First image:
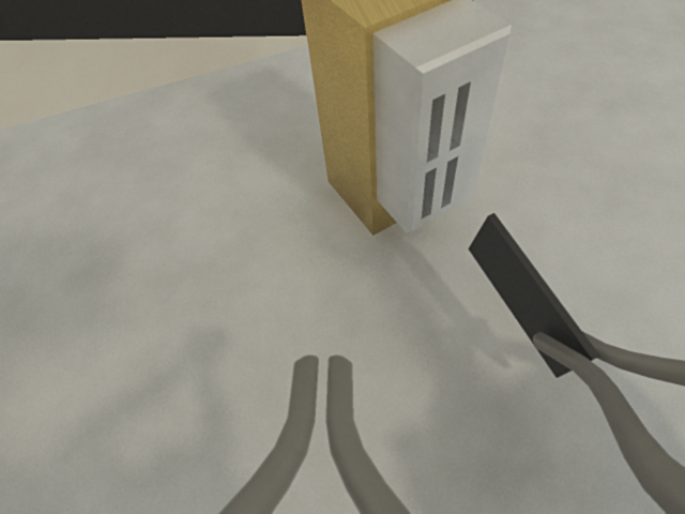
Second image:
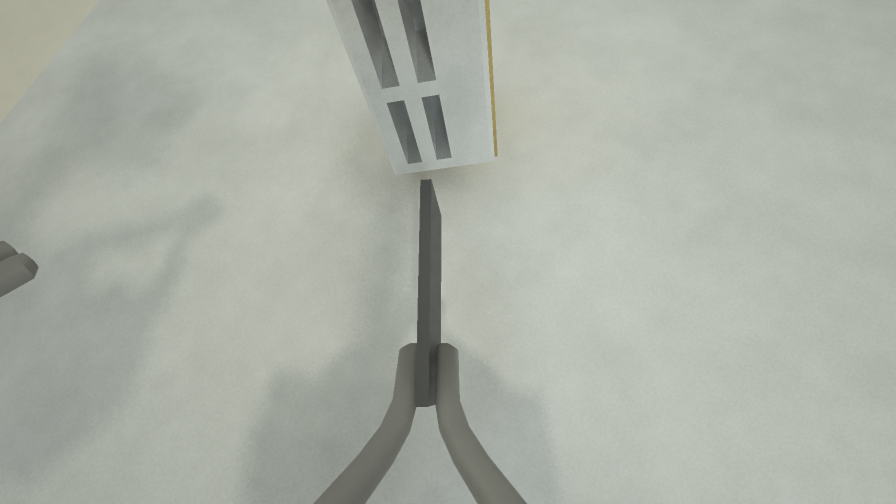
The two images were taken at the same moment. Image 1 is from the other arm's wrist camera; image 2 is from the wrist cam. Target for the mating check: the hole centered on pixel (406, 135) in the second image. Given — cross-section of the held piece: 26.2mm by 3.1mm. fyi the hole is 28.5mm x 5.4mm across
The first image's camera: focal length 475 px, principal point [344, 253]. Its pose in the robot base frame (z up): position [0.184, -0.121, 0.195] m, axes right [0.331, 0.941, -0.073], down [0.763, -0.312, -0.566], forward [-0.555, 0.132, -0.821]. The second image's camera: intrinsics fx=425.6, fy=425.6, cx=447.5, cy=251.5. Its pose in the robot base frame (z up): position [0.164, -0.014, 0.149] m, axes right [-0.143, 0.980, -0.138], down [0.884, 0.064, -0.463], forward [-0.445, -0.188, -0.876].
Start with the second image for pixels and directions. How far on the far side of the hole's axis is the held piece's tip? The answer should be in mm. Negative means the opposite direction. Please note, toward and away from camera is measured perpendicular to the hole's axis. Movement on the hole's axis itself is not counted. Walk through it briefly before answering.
The second image: tip at [431, 199], hole at [406, 135]
The first image: tip at [480, 231], hole at [428, 194]
Let g be the gap along the axis, d the offset away from the second image's camera, and s the offset to the right in the second image
s ≈ 7.4 mm
In the second image it looks 18.9 mm out along the axis: 0.72 g + 0.69 d - 0.02 s = 18.9
In the first image it looks 4.2 mm across the axis (right is positive): -0.65 d + 0.76 s = 4.2
Solving: g = 24.4 mm, d = 2.2 mm
Answer: 2.2
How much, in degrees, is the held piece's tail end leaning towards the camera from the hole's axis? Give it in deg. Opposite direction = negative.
-10
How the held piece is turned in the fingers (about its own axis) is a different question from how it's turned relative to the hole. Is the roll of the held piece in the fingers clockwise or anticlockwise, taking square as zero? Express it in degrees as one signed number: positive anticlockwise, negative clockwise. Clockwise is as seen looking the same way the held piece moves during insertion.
5
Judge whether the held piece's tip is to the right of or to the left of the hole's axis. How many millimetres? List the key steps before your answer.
Tip at [431, 199], hole at [406, 135]
Gap along the axis ≈ 24.4 mm
Pushed straight in, it lands at [428, 139]
Its miss has a component of 22.4 px to the right
Scale that way ≈ 3.03 px/mm
Offset = 22.4 / 3.03 = 7.4 mm
Answer: right, 7.4 mm
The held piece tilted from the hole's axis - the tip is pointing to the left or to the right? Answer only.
right
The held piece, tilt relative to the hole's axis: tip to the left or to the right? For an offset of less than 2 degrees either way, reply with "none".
right
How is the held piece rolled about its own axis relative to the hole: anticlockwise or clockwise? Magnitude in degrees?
clockwise, 2 degrees
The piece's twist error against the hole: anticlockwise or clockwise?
The twist error is clockwise.
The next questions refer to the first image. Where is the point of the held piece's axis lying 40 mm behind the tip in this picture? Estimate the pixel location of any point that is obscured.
[542, 319]
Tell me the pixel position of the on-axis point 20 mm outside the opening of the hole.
[460, 226]
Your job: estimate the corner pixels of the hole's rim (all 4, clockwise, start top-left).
[425, 173], [436, 167], [431, 214], [421, 219]
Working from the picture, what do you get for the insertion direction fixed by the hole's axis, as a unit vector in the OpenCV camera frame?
[-0.52, -0.68, 0.52]
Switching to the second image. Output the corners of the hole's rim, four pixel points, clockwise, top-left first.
[386, 102], [404, 100], [422, 162], [407, 164]
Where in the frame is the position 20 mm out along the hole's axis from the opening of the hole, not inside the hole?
[407, 184]
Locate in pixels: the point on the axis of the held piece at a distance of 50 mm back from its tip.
[429, 368]
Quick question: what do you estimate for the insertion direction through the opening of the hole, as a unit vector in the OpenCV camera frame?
[-0.06, -0.88, 0.47]
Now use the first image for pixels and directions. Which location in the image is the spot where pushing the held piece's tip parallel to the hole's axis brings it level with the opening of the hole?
[441, 193]
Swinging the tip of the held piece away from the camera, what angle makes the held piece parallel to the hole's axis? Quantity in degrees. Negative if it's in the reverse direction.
6
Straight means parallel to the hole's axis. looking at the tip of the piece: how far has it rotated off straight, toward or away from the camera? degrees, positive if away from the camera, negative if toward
-6°
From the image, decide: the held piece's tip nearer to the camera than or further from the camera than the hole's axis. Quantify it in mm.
further, 6.5 mm
